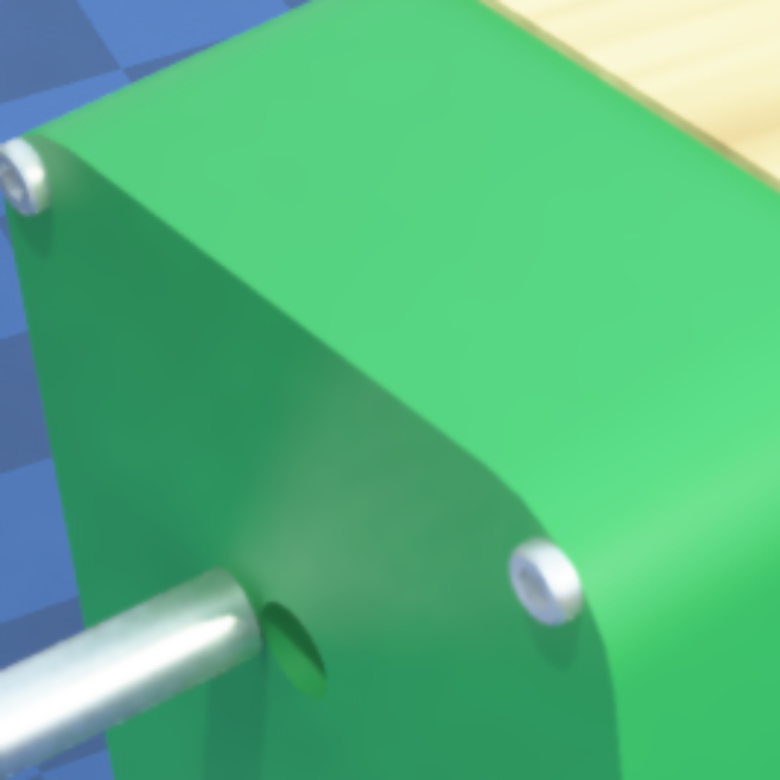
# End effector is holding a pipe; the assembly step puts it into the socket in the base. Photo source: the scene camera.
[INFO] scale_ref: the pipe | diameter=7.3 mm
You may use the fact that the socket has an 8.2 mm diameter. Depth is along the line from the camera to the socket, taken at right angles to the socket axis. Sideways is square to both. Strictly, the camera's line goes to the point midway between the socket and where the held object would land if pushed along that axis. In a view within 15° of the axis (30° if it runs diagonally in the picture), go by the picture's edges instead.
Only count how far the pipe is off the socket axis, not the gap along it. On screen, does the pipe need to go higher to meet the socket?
No
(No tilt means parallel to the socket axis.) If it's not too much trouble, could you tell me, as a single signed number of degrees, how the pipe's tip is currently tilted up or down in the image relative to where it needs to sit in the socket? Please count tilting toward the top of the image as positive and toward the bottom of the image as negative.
-4.0°
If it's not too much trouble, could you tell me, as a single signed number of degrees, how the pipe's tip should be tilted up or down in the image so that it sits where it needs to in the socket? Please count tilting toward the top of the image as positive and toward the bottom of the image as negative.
+4.0°
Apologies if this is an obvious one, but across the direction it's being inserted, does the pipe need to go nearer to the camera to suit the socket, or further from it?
nearer
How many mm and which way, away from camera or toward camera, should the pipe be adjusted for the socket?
4.9 mm toward the camera.
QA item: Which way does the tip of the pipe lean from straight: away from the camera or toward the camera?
The tip leans 3.8° toward the camera.
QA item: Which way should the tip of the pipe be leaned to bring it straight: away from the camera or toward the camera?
The tip should be leaned 3.8° away from the camera.
